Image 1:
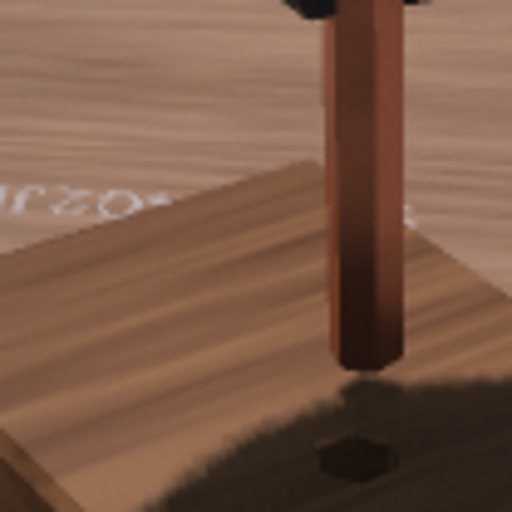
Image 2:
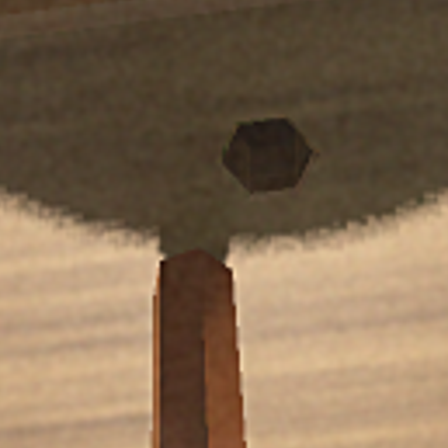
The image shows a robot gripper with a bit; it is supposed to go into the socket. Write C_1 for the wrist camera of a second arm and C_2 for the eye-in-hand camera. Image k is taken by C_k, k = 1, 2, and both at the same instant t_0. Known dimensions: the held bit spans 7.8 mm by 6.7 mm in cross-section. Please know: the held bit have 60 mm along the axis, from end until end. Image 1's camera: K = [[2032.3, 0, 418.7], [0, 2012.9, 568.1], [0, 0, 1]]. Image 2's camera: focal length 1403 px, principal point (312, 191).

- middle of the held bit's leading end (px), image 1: (366, 356)
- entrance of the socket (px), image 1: (356, 455)
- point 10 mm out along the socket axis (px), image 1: (359, 374)
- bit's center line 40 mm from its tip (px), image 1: (362, 3)
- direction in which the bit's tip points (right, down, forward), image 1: [-0.01, 0.75, 0.66]
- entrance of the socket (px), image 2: (267, 159)
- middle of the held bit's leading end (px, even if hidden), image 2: (193, 279)
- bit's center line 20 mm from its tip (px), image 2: (197, 417)
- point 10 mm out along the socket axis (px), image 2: (268, 216)
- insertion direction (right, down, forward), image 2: [-0.03, -0.51, 0.86]
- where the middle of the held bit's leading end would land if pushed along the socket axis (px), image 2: (194, 257)
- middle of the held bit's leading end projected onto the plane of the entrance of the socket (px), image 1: (364, 385)
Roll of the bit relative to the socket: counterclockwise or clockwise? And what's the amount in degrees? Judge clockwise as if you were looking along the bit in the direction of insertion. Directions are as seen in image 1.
counterclockwise, 11°
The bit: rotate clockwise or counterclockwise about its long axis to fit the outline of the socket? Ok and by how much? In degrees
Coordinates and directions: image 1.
clockwise, 11°
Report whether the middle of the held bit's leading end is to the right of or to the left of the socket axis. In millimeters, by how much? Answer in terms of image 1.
right, 0.6 mm
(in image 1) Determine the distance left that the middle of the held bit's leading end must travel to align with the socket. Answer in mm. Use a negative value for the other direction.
0.6
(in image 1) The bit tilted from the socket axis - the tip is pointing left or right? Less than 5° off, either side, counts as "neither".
neither
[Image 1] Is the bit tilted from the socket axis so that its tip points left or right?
right
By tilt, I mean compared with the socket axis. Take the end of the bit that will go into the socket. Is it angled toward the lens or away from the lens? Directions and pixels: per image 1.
Away from the lens
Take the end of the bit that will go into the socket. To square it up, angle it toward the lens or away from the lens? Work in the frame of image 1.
Toward the lens
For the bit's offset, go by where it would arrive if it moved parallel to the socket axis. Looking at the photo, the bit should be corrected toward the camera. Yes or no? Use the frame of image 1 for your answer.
Yes
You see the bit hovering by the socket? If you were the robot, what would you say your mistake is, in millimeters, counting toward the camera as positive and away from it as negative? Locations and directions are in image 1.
-12.7 mm
